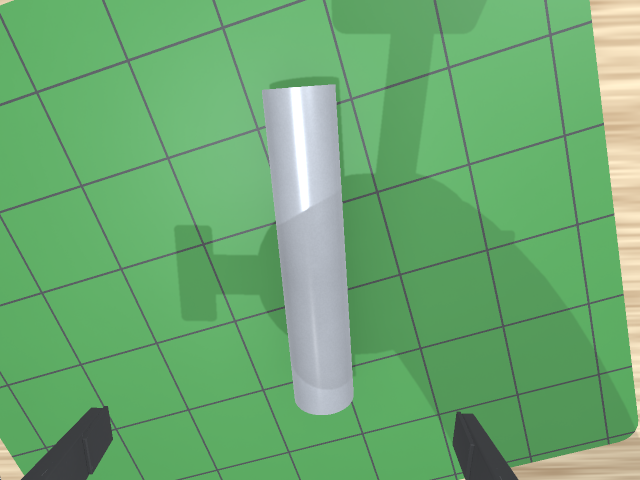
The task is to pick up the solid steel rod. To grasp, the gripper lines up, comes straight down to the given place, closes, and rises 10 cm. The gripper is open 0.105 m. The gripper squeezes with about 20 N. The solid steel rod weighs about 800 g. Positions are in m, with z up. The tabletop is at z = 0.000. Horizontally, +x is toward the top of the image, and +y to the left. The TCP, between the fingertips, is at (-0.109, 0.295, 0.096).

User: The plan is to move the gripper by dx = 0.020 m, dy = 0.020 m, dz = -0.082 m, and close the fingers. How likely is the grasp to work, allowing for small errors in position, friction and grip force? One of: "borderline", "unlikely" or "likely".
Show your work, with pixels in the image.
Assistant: Open fingertips: (139, 264) and (366, 268)
Their height above the table: 0.014 m
Way in: clear.
The fingers overlap it by 0.016 m from their tips.
Width at the pads: 0.029 m
Once gripped, the pads press on it head-on.
Weight: about 800 g
Center of mass: (312, 258), 0.005 m horizontally from the middle of where it's gripped
The pads can hold that.
Answer: likely

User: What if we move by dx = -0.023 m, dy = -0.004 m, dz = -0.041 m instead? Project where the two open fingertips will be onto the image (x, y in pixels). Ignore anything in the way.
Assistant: (172, 398) and (430, 402)

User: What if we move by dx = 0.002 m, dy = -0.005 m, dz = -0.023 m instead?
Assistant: (152, 373) and (451, 378)

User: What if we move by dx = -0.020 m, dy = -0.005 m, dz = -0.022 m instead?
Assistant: (158, 426) and (446, 430)

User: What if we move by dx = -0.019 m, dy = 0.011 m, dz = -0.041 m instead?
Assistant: (133, 392) and (394, 396)

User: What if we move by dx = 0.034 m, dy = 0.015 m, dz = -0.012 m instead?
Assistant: (65, 302) and (406, 307)

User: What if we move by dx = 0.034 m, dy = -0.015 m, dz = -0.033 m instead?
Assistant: (178, 277) and (479, 282)

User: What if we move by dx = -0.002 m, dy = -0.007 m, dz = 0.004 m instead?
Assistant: (131, 438) and (481, 443)
